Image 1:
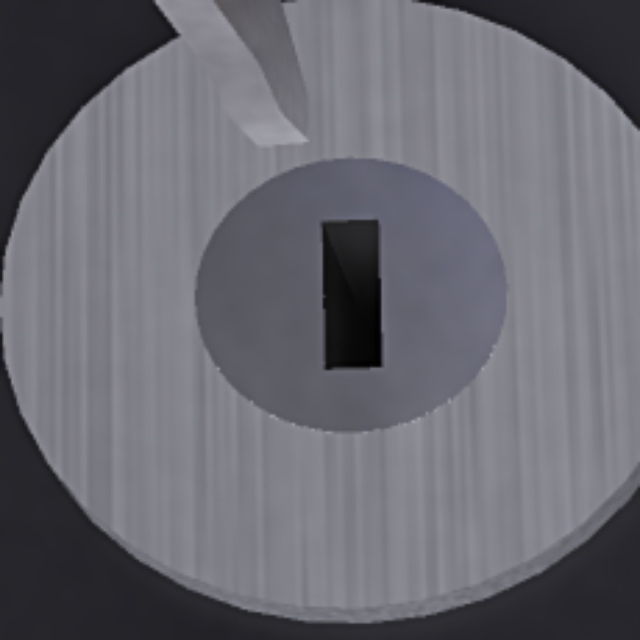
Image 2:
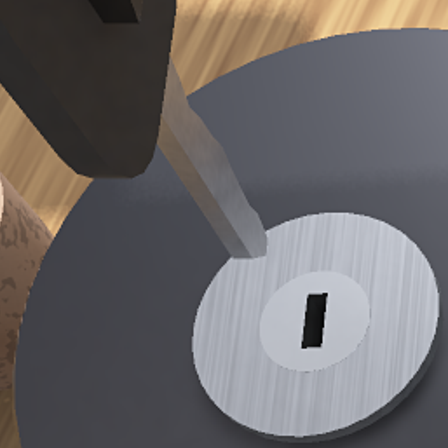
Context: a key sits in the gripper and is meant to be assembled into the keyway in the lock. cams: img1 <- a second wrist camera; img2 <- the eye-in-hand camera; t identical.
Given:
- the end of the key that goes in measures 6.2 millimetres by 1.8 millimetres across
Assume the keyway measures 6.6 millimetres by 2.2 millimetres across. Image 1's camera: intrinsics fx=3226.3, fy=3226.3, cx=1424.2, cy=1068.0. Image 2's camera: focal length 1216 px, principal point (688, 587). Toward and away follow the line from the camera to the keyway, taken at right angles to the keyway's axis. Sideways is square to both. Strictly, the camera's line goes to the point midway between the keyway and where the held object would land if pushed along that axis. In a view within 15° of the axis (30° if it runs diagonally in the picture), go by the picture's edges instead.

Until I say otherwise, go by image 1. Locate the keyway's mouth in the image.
(352, 294)
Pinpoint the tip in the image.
(283, 122)
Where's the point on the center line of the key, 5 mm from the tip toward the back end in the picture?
(234, 41)
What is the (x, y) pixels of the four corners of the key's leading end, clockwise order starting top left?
(258, 102), (308, 97), (308, 142), (258, 146)
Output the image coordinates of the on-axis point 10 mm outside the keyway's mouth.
(297, 165)
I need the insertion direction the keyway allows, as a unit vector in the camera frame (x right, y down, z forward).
[-0.12, 0.25, 0.96]
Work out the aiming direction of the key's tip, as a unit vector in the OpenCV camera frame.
[0.00, 0.28, 0.96]
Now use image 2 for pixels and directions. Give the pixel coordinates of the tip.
(257, 247)
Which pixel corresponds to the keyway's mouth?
(314, 320)
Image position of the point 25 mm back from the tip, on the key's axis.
(145, 66)
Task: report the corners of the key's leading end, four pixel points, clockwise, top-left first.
(248, 238), (267, 238), (266, 255), (246, 255)
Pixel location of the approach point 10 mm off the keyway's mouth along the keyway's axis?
(273, 267)
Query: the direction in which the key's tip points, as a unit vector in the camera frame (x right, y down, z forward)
[0.00, 0.28, 0.96]
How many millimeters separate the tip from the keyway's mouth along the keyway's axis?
13.2 mm
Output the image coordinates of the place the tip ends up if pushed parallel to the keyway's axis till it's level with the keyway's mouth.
(313, 320)
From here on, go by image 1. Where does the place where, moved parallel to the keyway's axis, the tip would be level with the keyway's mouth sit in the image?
(356, 296)
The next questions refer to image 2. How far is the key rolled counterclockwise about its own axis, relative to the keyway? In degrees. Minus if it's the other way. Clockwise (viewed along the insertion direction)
0.0
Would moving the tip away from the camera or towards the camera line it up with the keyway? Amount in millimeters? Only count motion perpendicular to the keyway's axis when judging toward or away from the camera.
towards, 0.2 mm
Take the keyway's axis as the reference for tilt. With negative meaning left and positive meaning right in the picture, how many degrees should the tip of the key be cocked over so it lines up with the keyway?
3.6°
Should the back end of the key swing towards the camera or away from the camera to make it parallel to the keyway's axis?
away
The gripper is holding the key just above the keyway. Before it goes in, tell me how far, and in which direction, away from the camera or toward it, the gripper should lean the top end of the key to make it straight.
6.0 degrees, away from the camera
